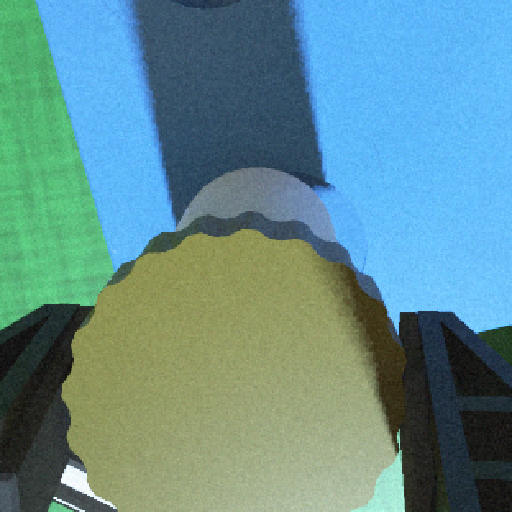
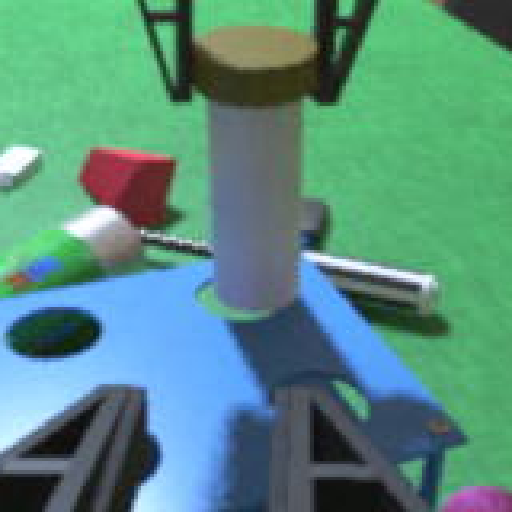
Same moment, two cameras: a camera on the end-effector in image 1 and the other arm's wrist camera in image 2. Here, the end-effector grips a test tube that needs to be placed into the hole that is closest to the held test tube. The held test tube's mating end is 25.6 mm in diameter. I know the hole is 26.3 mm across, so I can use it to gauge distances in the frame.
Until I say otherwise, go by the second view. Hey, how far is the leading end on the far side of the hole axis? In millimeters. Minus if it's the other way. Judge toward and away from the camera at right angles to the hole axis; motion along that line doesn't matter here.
-1

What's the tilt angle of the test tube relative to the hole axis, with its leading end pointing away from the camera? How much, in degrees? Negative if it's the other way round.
+3

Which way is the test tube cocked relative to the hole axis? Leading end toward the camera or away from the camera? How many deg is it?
Away, 3°

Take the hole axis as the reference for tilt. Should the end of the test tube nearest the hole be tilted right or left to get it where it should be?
left

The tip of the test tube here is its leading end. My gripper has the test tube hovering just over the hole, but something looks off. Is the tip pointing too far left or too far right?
Too far right.
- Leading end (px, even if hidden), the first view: [257, 244]
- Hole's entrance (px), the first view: [288, 248]
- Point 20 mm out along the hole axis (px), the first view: [283, 281]
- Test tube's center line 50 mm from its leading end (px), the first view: [247, 325]
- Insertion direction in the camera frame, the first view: [-0.05, -0.16, 0.99]
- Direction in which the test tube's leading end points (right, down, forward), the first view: [-0.08, -0.11, 0.99]
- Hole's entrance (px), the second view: [239, 295]
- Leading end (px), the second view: [256, 290]
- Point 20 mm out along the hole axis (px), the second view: [240, 236]
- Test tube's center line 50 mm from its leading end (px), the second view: [255, 136]
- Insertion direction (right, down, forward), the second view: [-0.06, 0.87, 0.50]
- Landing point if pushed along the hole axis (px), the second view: [256, 296]
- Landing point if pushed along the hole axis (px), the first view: [258, 240]

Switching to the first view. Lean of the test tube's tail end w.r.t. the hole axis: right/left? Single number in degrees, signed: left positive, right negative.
-2

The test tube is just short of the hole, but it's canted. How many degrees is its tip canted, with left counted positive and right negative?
+2°

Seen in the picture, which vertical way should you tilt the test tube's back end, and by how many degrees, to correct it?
Down, 3°
